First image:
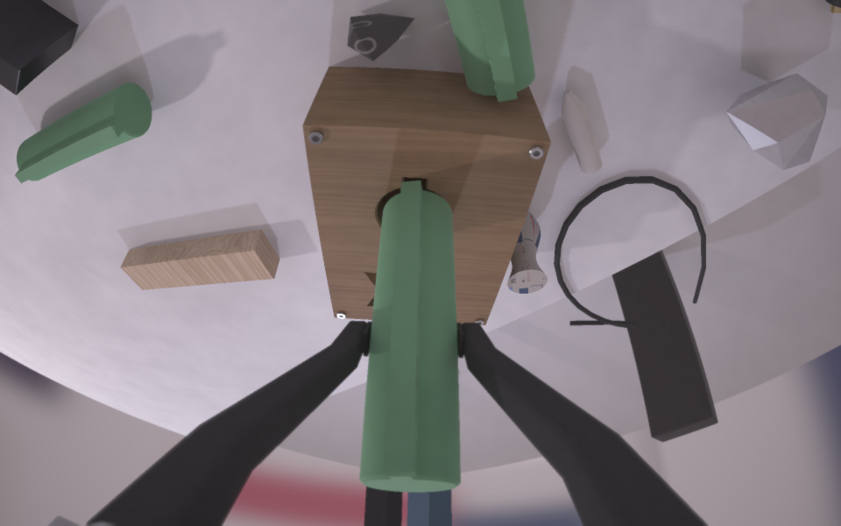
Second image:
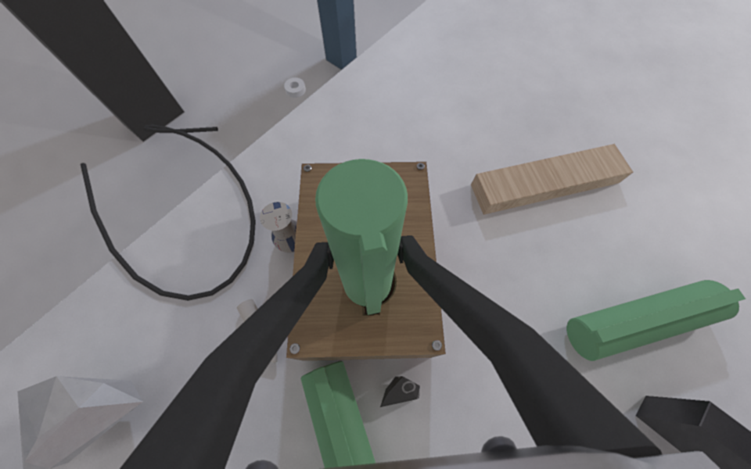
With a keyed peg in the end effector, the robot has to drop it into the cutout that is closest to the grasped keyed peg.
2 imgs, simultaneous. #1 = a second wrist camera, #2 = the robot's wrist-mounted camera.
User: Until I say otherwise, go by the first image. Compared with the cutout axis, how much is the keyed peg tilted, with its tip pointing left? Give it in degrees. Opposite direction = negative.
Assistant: 0
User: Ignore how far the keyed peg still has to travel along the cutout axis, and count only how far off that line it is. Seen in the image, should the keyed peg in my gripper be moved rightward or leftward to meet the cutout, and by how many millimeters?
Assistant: Leftward, 2 mm
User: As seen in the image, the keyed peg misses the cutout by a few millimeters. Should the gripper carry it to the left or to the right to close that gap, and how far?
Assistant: To the left, 2 mm
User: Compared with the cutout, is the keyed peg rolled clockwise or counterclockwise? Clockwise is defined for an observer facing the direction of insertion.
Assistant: counterclockwise
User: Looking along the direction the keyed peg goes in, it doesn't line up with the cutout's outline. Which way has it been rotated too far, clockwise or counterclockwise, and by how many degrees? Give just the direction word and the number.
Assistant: counterclockwise 11
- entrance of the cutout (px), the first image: (412, 215)
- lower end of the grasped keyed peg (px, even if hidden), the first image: (417, 214)
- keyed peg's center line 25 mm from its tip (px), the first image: (416, 254)
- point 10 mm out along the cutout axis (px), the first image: (411, 230)
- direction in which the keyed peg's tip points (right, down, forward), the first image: [0.02, -0.79, 0.62]
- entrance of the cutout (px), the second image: (370, 281)
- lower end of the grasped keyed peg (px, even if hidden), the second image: (367, 282)
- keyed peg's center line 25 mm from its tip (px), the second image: (366, 272)
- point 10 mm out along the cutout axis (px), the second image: (370, 277)
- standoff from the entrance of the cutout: 0 mm
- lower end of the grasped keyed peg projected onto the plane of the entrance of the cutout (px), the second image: (367, 282)
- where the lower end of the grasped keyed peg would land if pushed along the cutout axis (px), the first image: (417, 214)
